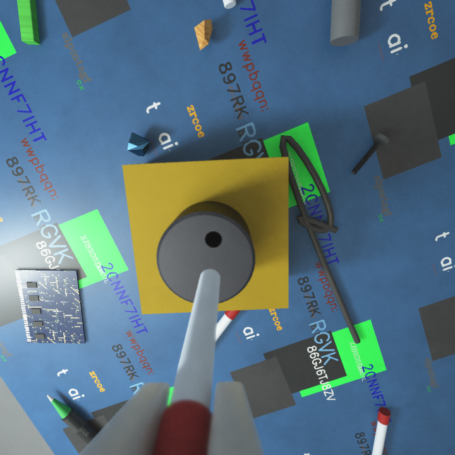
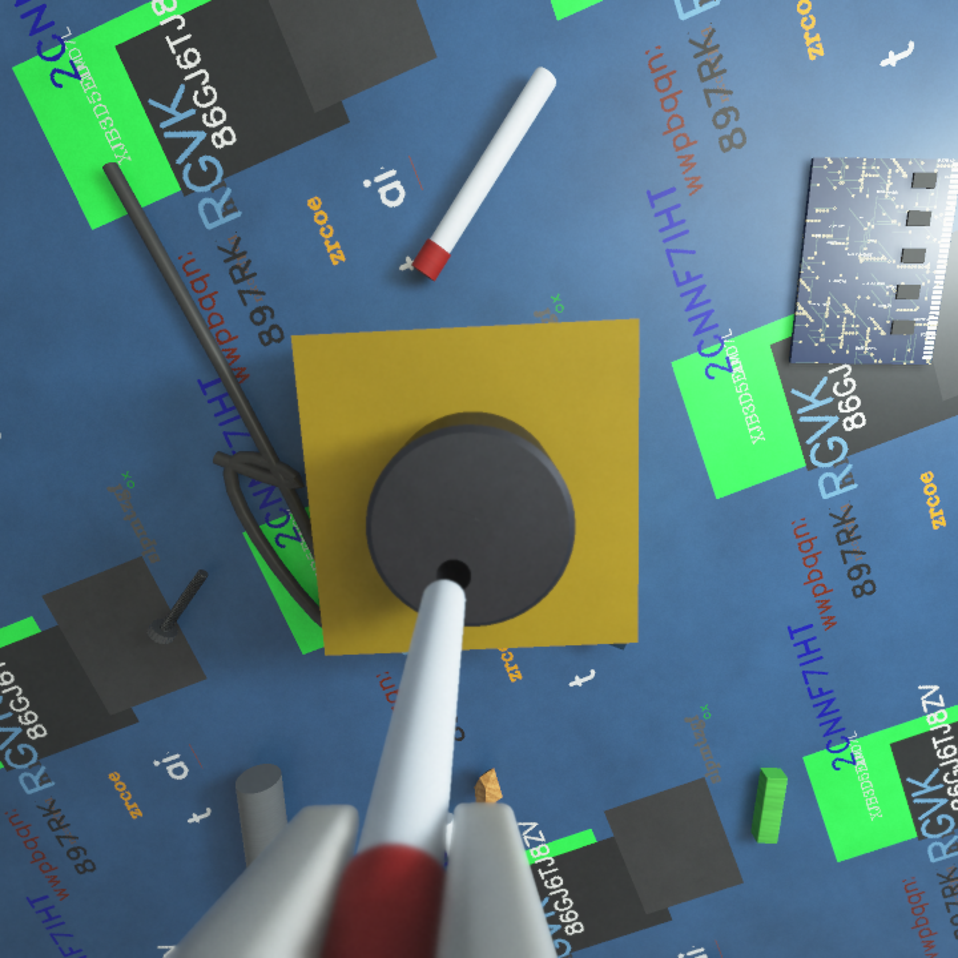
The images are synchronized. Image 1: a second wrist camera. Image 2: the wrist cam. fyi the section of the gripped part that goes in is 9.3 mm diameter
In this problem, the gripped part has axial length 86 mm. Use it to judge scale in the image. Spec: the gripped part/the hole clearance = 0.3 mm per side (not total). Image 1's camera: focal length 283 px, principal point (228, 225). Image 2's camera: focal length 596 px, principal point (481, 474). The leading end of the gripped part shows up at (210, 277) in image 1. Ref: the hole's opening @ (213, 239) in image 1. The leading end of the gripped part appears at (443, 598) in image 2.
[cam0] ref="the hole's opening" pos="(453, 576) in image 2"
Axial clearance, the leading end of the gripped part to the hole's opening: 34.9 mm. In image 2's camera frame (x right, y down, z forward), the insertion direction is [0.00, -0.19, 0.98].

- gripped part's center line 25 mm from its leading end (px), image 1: (206, 304)
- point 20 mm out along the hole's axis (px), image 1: (211, 250)
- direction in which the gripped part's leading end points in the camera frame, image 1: [0.00, -0.23, 0.97]
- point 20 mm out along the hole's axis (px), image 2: (449, 605)
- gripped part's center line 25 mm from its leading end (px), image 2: (434, 653)
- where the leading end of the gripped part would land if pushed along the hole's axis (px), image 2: (452, 548)
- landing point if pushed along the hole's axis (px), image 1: (214, 252)
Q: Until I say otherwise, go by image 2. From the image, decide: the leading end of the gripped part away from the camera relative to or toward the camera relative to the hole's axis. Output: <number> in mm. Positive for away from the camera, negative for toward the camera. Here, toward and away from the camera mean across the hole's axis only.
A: -8.0
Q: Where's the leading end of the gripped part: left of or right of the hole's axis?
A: left
